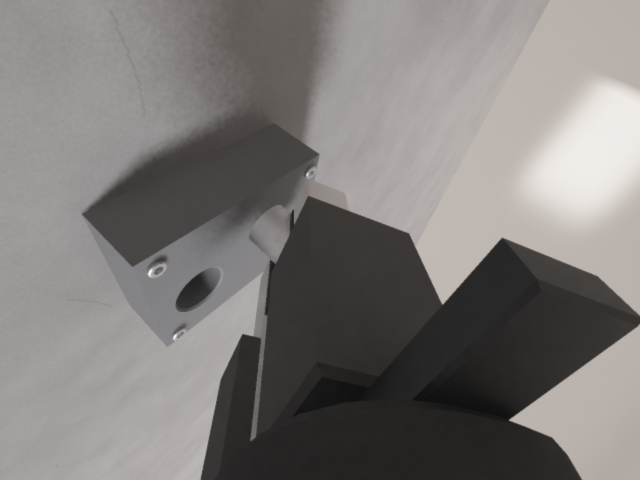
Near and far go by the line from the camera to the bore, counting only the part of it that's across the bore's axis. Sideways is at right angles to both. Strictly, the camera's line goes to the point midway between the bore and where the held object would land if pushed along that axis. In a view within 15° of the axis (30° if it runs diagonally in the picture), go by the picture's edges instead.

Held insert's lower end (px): (266, 223)
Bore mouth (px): (200, 289)
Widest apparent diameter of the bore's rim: 56 px
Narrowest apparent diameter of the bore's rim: 24 px
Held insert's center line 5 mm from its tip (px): (277, 233)
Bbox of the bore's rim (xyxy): [177, 268, 222, 310]
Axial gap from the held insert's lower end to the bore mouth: 9.6 mm
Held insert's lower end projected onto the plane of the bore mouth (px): (246, 207)
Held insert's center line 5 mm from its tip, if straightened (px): (277, 232)

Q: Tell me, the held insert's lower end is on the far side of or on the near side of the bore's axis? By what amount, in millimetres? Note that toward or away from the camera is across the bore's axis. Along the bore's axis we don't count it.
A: 17.7 mm to the near side

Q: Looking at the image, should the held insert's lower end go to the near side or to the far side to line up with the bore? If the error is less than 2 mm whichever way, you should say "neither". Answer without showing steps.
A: Far side

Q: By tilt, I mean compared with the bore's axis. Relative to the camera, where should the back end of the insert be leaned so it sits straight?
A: Toward the camera
